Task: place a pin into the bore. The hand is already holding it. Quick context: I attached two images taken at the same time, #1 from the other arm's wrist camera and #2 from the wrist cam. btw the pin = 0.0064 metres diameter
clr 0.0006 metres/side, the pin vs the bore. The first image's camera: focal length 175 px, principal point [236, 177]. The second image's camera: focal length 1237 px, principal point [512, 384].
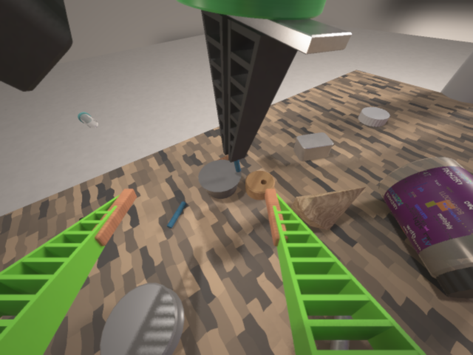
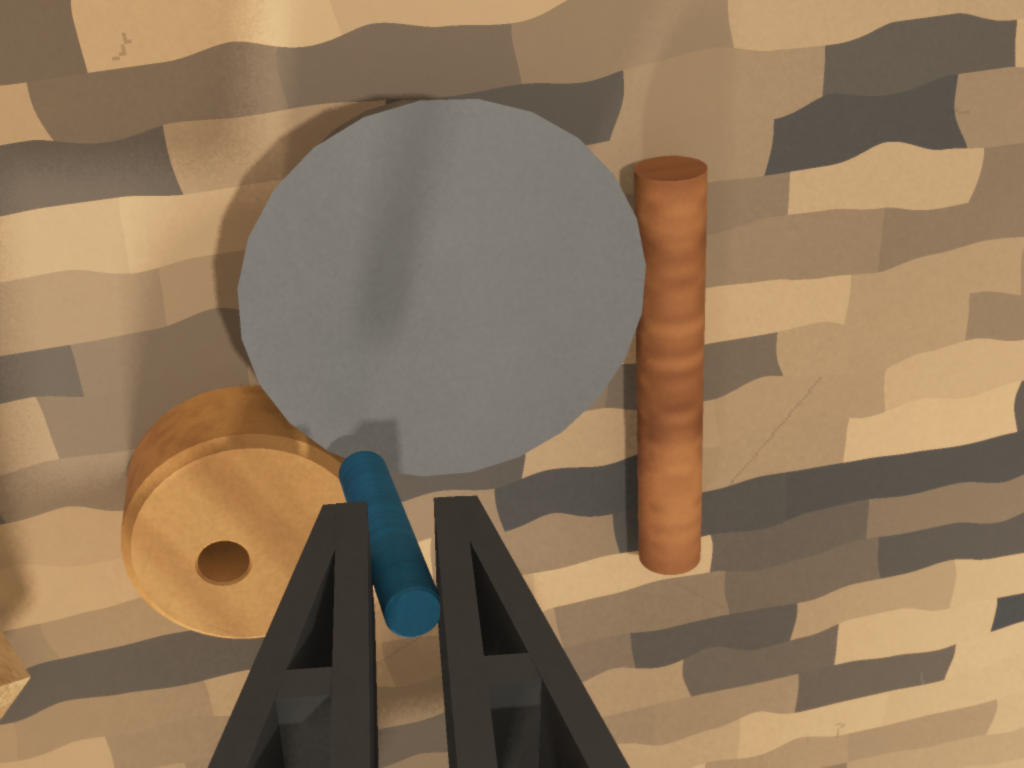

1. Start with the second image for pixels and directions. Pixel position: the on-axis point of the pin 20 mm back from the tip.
[390, 547]
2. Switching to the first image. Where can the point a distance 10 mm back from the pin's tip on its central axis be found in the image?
[237, 164]
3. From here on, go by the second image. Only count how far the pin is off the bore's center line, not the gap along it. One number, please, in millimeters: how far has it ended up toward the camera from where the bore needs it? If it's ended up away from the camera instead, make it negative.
+23 mm
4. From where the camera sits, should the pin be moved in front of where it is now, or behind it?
behind
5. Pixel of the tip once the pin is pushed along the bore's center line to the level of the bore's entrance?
[351, 413]
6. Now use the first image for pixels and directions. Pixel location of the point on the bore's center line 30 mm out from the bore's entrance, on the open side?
[265, 164]
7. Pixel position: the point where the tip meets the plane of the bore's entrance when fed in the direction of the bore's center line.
[239, 178]
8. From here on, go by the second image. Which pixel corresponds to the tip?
[362, 471]
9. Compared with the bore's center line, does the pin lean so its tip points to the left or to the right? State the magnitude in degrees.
4° left
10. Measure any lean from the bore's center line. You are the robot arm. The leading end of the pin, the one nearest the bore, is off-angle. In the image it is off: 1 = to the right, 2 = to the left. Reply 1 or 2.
2
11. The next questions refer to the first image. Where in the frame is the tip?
[238, 170]
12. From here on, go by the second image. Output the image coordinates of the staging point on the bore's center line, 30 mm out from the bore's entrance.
[225, 702]
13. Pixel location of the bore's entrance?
[223, 563]
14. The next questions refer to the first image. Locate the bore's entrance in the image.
[263, 181]
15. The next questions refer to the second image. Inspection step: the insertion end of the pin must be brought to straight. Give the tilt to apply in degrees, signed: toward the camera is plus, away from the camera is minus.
5°
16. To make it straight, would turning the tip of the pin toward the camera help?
Yes
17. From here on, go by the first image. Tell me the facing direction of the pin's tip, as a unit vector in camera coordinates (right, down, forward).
[0.16, 0.66, 0.73]
